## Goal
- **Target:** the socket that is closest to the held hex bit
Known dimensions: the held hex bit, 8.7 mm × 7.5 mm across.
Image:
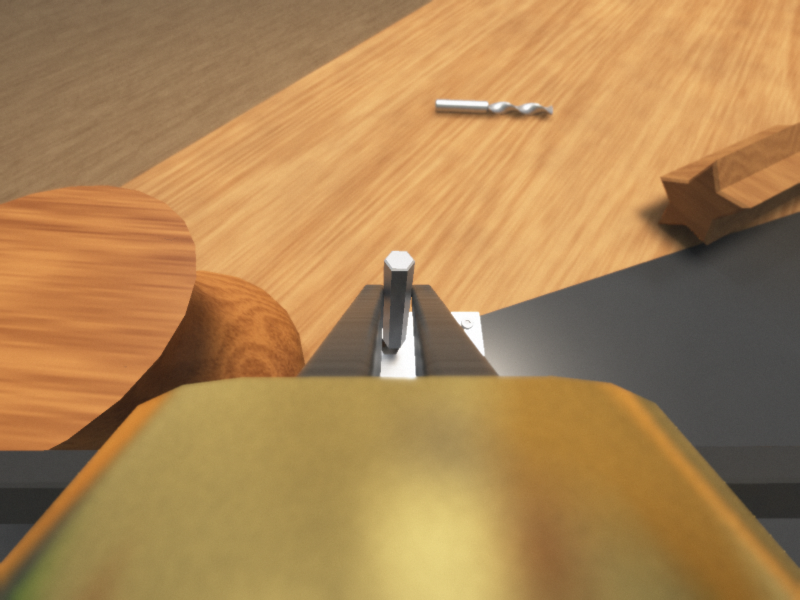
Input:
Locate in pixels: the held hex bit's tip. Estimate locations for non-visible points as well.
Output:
[394, 340]
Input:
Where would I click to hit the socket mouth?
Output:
[390, 345]
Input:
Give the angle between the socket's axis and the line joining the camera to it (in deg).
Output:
23 degrees
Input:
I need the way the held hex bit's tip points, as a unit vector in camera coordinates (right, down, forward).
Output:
[-0.05, 0.61, 0.79]
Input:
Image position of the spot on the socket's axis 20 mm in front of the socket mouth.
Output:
[389, 322]
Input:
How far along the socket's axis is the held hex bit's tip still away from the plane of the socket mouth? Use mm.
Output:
9.1 mm
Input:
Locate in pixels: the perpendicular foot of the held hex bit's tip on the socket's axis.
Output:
[389, 335]
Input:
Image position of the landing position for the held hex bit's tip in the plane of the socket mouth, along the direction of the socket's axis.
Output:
[394, 349]
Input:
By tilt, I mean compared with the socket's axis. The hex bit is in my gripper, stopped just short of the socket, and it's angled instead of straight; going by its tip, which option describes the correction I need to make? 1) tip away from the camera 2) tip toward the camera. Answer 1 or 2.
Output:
1
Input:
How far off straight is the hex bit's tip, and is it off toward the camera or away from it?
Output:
7°, toward the camera
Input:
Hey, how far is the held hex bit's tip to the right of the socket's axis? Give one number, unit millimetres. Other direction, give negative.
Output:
1.7
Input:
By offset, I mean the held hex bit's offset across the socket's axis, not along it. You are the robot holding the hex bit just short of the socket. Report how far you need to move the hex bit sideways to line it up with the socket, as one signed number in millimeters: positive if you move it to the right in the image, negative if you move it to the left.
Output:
-1.7 mm
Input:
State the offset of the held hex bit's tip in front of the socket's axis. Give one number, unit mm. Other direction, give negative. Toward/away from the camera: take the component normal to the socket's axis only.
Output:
2.0
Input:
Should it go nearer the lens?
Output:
No
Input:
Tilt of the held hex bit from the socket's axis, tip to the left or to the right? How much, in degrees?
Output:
left, 3 degrees
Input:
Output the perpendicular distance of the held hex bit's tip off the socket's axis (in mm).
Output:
2.6 mm
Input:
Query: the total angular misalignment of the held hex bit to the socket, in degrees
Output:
7 degrees
